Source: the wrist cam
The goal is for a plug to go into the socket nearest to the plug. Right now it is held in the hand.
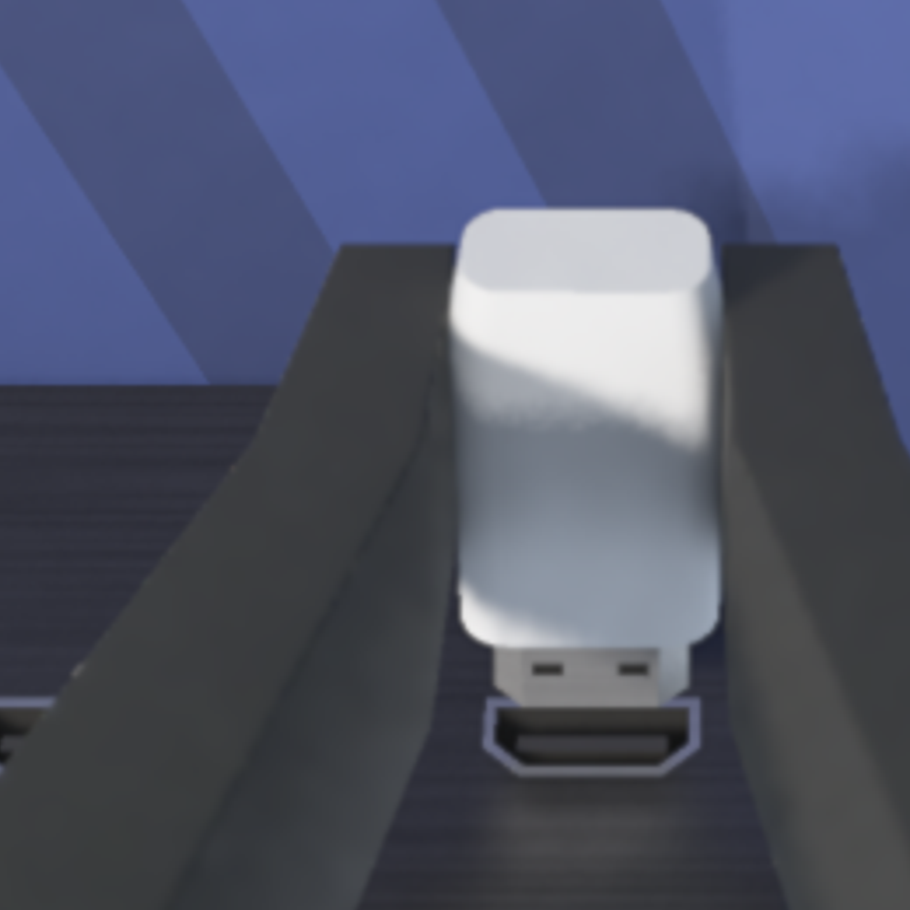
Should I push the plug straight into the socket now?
Yes. It's lined up and straight, so slide it straight in.
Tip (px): [591, 683]
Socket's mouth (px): [591, 736]
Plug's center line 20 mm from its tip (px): [588, 489]
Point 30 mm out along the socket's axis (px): [586, 446]
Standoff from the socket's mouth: 5.9 mm
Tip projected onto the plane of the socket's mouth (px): [592, 736]
